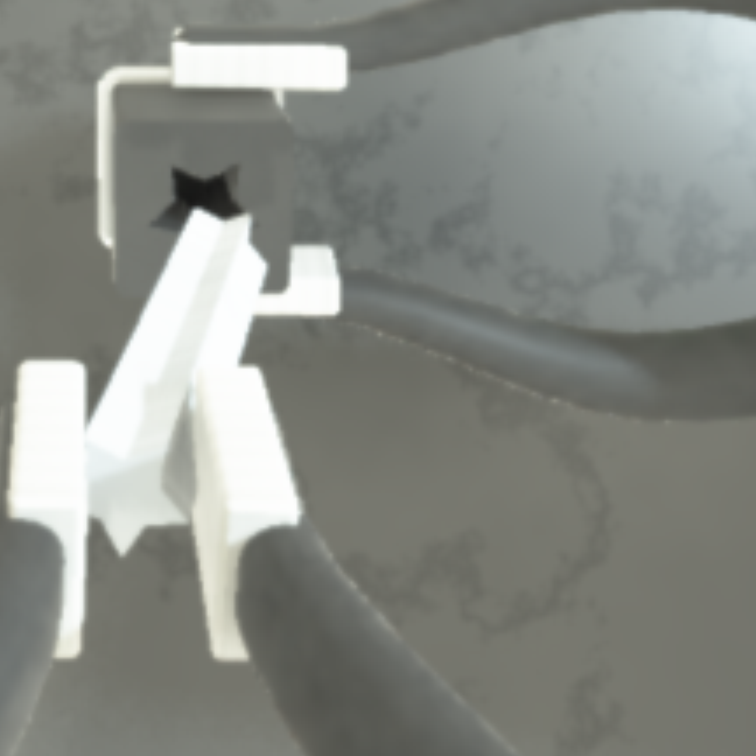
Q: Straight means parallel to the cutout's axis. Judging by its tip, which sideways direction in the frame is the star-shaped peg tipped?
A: Right

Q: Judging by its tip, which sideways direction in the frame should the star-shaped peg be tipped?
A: Left

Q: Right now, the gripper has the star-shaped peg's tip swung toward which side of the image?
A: Right

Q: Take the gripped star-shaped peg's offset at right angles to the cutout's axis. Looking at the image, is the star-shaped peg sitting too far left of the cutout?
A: No

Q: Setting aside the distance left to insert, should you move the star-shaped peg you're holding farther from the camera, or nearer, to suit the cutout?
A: Nearer

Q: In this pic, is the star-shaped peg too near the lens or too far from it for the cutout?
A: Too far
